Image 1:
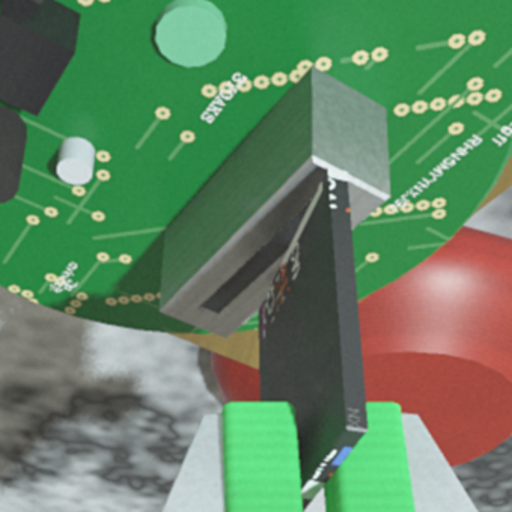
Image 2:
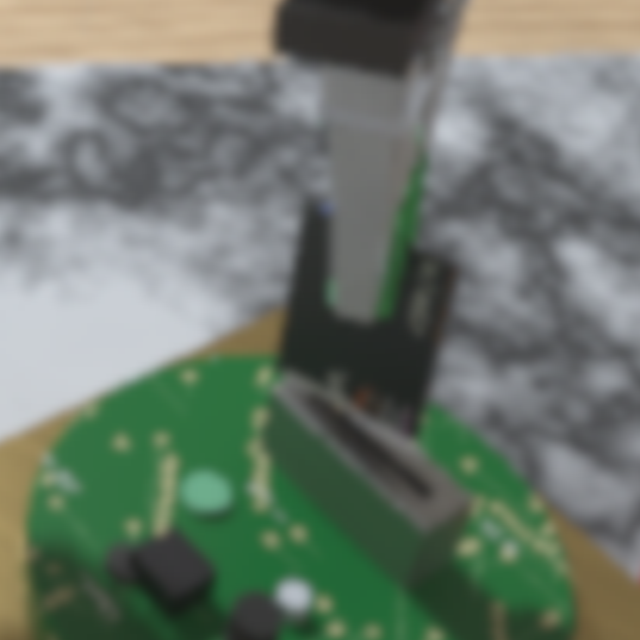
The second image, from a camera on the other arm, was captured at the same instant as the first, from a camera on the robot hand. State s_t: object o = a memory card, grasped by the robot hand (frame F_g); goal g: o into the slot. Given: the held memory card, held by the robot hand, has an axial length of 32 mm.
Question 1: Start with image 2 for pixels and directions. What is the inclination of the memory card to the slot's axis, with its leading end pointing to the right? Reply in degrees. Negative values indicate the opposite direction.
2
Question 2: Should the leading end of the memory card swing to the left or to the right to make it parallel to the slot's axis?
left
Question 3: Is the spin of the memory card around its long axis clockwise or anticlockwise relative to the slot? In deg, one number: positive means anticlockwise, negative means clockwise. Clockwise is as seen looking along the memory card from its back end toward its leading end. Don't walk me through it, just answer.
17
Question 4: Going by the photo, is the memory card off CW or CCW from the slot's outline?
It's off 17° CCW.
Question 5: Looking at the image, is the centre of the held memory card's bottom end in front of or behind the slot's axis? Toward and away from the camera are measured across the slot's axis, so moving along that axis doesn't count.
behind
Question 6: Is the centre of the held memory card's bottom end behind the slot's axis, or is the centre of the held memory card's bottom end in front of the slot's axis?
behind
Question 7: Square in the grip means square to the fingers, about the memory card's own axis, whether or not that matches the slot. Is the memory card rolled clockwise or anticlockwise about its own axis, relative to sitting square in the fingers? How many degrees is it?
13 deg clockwise
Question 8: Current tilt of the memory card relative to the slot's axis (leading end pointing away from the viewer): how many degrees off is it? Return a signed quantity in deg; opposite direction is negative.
-2
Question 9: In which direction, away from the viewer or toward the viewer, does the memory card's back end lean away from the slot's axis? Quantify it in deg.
2 deg away
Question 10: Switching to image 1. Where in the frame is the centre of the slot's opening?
(264, 261)
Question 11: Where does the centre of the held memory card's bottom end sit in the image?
(298, 246)
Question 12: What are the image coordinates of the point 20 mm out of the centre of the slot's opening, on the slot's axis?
(261, 403)
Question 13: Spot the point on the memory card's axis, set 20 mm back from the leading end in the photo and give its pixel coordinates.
(305, 391)
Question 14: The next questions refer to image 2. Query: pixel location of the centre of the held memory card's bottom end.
(345, 403)
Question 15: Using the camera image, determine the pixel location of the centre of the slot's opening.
(370, 440)
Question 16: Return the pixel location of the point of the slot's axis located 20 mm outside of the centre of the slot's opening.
(399, 343)
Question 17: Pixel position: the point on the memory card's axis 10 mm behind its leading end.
(355, 353)
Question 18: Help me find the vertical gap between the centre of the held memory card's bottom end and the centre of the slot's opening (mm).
2.1
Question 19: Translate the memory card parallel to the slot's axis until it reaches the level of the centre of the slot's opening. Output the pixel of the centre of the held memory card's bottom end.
(342, 413)
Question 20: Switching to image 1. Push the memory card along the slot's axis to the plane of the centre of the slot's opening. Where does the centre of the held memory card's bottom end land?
(298, 232)
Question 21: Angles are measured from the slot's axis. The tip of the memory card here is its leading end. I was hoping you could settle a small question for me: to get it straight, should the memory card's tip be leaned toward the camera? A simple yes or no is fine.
Yes
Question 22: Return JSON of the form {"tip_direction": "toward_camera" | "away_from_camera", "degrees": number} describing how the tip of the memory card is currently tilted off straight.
{"tip_direction": "away_from_camera", "degrees": 2}
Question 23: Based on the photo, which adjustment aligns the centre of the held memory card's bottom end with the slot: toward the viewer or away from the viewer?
away
